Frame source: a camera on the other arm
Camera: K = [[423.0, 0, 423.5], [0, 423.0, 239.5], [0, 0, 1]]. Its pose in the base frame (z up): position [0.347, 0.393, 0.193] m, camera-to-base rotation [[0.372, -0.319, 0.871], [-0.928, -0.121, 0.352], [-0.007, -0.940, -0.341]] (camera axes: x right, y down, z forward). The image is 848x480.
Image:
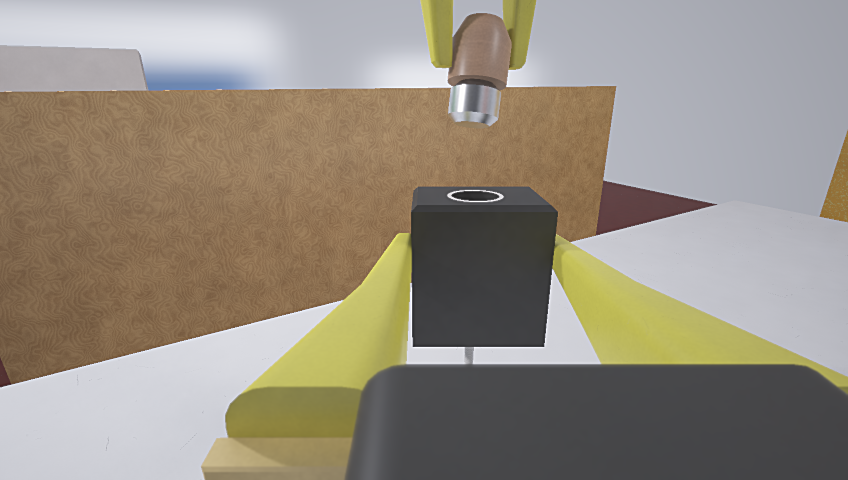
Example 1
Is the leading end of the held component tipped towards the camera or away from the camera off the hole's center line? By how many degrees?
14° towards

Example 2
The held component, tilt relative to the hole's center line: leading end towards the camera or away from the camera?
Towards

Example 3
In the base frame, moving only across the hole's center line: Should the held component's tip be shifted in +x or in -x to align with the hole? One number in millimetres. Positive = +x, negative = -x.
2

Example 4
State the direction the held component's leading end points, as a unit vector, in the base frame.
[-0.27, 0.01, -0.96]

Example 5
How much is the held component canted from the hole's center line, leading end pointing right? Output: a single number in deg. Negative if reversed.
-5

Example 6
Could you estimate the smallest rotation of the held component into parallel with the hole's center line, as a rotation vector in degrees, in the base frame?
[-1, -14, 0]

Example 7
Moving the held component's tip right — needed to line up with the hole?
Yes

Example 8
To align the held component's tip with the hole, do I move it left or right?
Right

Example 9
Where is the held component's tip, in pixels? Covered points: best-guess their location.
(471, 124)

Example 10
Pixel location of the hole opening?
(475, 195)

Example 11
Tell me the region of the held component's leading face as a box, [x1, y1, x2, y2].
[454, 121, 489, 128]

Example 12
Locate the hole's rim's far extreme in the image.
(475, 190)

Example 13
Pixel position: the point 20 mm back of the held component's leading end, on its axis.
(478, 66)

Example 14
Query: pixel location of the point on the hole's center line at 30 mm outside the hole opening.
(478, 111)

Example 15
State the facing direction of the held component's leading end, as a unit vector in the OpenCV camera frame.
[-0.11, 0.99, 0.09]

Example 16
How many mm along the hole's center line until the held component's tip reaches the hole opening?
26 mm

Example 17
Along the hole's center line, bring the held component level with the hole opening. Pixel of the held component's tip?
(469, 196)

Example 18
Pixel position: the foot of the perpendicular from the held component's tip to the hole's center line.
(478, 124)

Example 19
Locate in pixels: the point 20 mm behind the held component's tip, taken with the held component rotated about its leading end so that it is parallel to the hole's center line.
(474, 63)
